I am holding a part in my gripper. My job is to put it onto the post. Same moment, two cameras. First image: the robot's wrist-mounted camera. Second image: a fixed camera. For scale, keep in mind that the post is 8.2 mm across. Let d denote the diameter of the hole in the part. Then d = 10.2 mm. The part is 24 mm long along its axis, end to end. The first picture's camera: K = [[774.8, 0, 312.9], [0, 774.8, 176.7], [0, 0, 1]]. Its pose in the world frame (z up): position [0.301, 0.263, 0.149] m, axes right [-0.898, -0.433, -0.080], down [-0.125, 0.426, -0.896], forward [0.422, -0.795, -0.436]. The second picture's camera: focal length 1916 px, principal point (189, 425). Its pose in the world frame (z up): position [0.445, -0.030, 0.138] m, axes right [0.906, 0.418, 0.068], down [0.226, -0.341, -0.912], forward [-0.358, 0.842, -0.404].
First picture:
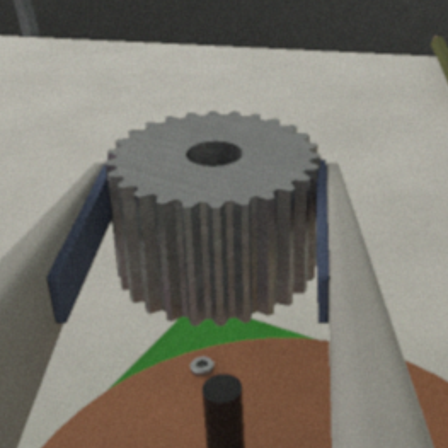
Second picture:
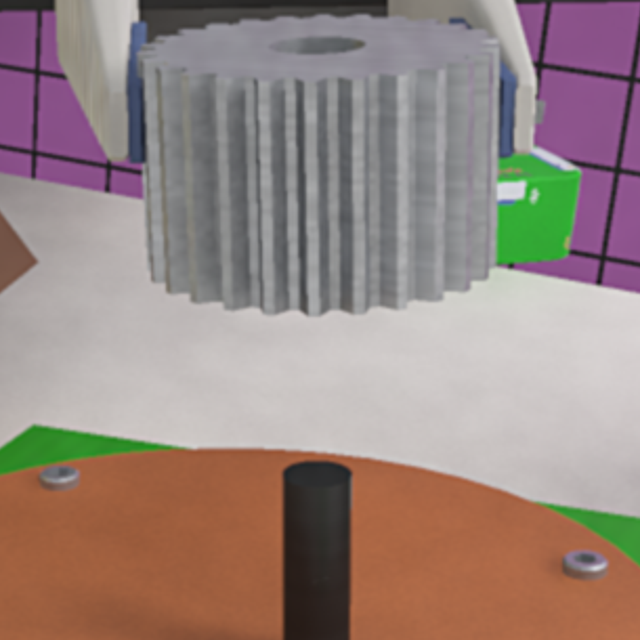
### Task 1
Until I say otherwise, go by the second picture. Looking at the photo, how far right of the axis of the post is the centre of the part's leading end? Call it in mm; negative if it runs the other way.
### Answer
0.3
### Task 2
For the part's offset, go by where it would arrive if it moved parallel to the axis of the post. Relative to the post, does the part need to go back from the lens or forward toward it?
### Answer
Back from the lens, 5.1 mm.
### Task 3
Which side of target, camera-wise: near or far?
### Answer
Near.
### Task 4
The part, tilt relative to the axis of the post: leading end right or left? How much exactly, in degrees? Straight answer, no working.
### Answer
right, 1°
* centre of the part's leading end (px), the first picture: (218, 262)
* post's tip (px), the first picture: (222, 387)
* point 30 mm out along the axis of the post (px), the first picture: (214, 266)
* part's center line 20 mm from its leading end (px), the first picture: (215, 171)
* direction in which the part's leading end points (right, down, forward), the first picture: [-0.03, 0.88, 0.48]
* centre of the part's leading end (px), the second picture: (320, 262)
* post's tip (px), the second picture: (317, 473)
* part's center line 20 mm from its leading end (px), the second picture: (317, 80)
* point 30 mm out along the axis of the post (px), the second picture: (318, 225)
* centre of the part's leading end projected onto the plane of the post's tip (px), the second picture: (319, 491)
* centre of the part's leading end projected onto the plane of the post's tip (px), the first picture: (225, 370)
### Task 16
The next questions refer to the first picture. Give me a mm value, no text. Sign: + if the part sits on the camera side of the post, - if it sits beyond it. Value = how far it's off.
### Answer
-5.0
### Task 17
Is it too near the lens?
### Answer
No
